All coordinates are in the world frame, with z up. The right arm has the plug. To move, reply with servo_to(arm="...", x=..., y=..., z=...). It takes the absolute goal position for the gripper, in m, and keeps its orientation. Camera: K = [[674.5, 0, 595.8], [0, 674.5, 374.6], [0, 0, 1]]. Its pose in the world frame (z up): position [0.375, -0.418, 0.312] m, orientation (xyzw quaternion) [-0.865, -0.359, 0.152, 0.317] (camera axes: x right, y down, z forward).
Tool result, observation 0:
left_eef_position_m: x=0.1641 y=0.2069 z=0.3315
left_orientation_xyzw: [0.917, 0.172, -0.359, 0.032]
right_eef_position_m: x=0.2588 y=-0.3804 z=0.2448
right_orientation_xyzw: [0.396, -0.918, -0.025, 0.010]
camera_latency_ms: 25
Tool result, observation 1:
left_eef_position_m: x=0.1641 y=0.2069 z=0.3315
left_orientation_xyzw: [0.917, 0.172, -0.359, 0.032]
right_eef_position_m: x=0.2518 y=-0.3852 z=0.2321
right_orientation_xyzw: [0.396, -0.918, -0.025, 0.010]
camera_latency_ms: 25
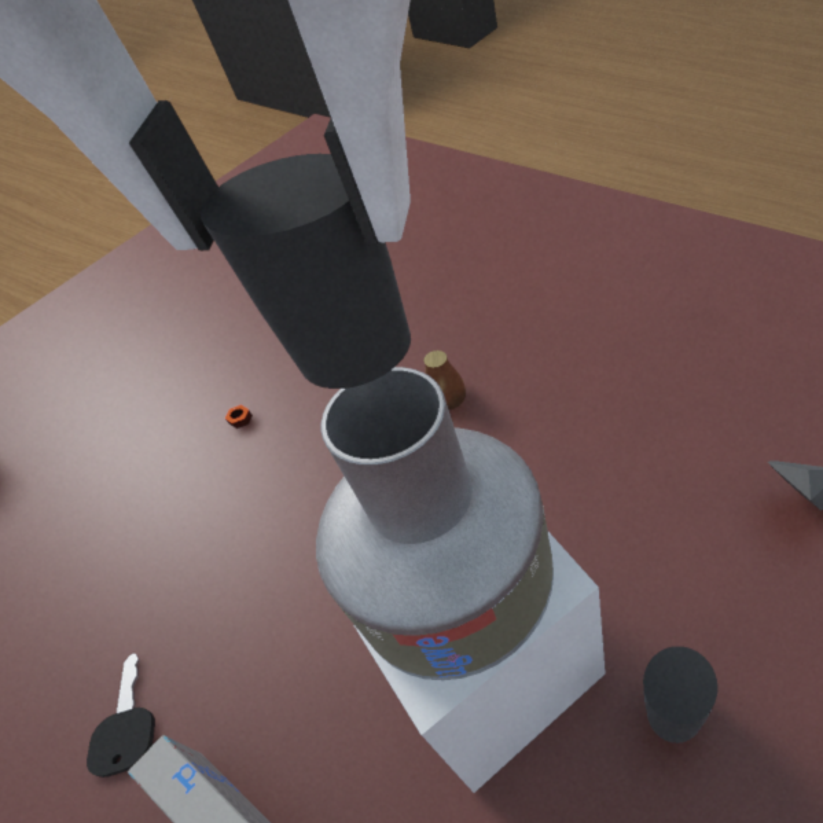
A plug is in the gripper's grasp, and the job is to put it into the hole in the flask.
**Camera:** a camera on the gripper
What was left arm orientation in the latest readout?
[0.917, 0.172, -0.359, 0.032]
